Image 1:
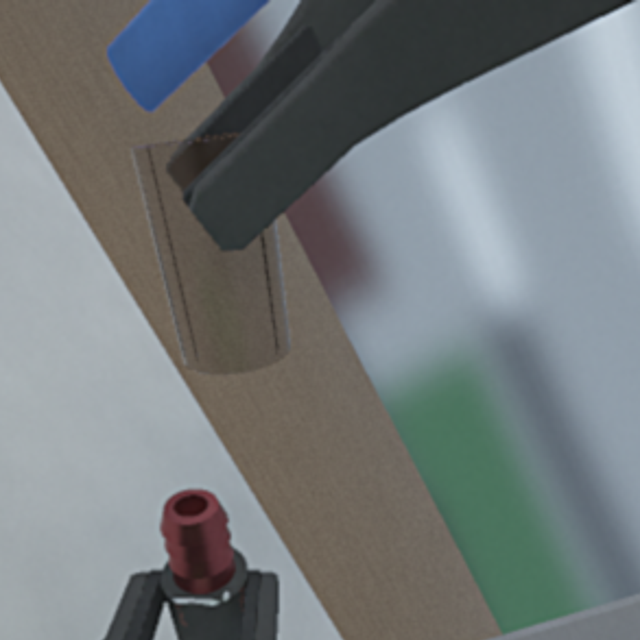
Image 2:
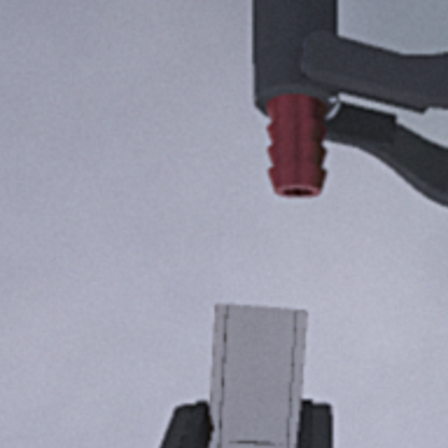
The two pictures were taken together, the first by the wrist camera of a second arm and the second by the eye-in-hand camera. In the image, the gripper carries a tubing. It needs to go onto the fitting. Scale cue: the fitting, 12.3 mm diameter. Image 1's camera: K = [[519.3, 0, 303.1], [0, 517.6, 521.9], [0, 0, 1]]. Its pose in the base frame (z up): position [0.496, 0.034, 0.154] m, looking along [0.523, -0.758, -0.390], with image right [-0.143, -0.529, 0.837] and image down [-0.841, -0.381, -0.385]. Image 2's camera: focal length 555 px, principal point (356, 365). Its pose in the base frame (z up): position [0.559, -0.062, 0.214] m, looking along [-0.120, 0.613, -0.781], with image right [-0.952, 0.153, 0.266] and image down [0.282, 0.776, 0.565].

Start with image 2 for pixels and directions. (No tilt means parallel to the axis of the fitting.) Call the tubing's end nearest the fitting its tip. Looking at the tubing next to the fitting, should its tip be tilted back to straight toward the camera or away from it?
Its tip should be tilted back away from the camera.

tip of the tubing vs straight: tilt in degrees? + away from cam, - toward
-5°

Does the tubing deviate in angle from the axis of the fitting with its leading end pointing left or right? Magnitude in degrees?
right, 5 degrees

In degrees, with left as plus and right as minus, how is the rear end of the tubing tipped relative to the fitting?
+5°

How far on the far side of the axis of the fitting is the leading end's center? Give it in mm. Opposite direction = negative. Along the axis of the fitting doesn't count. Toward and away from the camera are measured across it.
-11

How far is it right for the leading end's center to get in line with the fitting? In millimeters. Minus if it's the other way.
+7

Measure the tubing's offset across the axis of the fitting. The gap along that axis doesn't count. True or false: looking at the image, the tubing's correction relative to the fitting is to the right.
True

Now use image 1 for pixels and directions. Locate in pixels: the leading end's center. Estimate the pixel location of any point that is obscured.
(237, 354)

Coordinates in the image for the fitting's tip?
(190, 505)

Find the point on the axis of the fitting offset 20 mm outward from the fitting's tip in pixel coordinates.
(169, 402)

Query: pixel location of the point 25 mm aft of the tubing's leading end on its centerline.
(201, 157)

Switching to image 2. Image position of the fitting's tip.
(297, 192)

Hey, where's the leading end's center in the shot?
(262, 306)

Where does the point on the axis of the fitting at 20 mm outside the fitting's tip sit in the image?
(299, 293)

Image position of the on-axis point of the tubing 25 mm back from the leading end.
(253, 442)

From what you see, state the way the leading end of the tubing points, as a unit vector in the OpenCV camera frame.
[0.08, -0.99, -0.10]

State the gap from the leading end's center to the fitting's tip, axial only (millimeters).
23 mm

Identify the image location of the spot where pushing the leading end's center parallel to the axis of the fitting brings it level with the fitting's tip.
(259, 175)

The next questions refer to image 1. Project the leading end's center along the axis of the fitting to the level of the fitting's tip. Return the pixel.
(249, 475)

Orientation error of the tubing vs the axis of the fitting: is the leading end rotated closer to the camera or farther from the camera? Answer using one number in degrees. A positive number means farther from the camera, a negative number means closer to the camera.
-5

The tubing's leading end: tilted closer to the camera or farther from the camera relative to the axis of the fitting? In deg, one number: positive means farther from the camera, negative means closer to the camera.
-5
